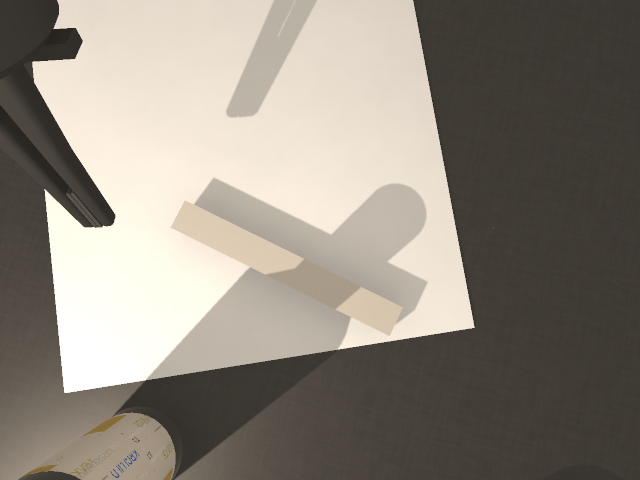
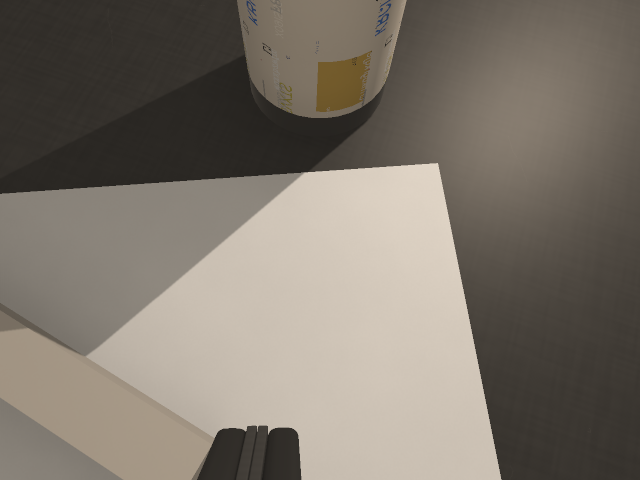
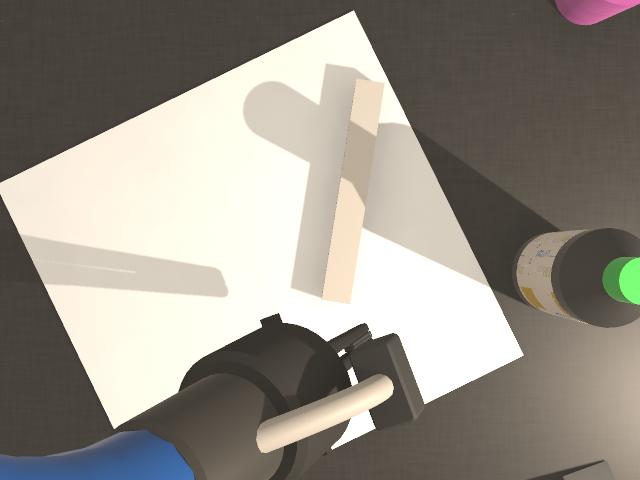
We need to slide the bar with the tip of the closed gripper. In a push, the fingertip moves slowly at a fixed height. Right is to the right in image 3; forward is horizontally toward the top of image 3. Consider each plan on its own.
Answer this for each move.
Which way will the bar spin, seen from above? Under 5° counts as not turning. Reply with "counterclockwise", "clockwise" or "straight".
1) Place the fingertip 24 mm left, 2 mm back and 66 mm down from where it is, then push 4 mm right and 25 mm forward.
straight
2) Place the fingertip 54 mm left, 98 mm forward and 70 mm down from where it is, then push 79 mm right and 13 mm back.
counterclockwise
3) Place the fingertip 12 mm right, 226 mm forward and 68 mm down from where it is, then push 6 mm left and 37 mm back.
straight
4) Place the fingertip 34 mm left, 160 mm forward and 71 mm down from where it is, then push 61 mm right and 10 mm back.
clockwise
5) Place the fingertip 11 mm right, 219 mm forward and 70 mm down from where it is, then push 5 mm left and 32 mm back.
straight
